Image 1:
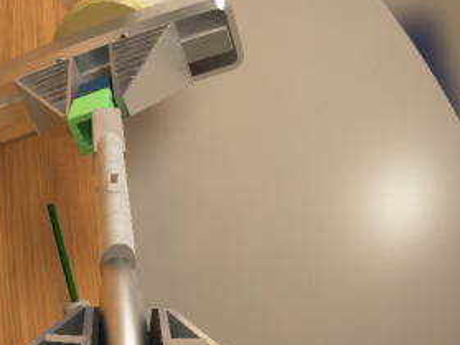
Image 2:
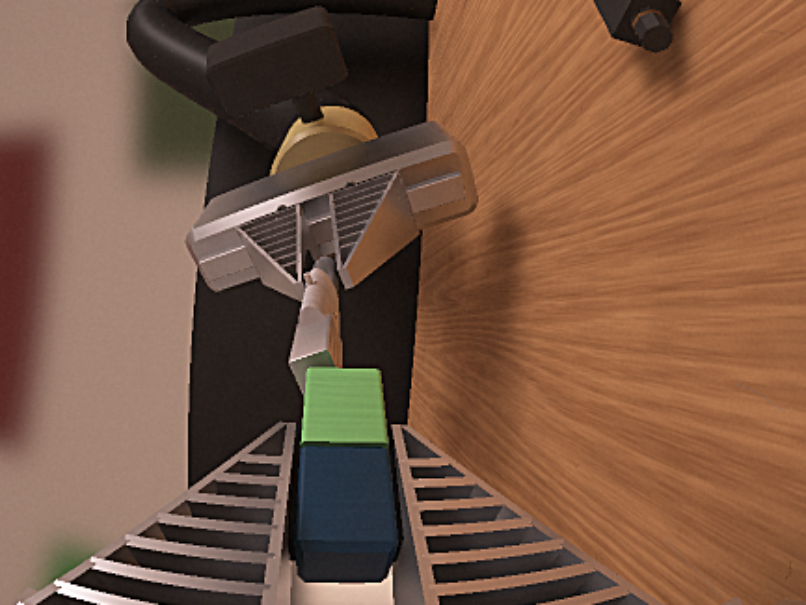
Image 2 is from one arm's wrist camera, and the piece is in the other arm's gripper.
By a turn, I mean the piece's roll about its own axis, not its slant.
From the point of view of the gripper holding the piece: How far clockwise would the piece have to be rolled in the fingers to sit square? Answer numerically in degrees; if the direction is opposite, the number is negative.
-1
